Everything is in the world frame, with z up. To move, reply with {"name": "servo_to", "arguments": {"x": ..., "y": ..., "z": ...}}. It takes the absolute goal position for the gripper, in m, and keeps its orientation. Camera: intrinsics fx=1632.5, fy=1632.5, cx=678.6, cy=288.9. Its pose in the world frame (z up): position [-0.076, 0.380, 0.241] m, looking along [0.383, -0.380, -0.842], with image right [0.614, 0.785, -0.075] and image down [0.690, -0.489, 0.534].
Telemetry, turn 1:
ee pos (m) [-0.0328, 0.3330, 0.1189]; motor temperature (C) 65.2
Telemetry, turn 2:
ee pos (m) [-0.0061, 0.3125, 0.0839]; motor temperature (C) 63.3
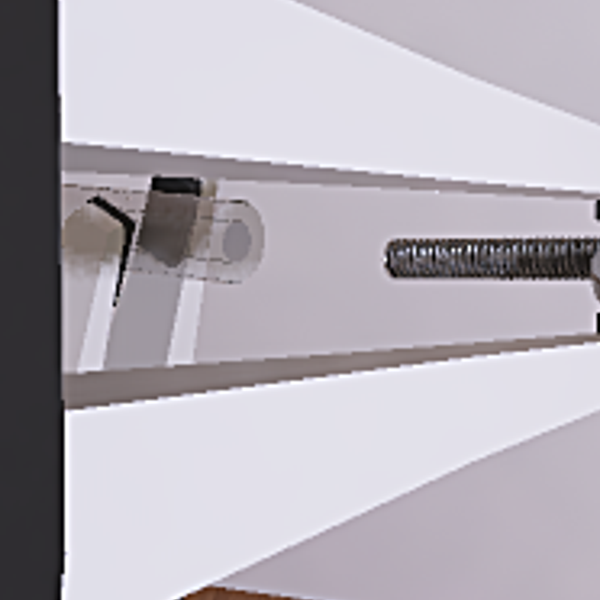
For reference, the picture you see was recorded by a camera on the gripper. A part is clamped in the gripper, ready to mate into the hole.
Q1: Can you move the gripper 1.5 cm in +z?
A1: {"name": "servo_to", "arguments": {"x": -0.0061, "y": 0.3125, "z": 0.0989}}
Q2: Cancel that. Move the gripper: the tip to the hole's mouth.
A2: {"name": "servo_to", "arguments": {"x": -0.0132, "y": 0.2812, "z": 0.0590}}
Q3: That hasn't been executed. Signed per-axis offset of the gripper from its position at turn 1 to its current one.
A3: [0.0267, -0.0205, -0.0350]
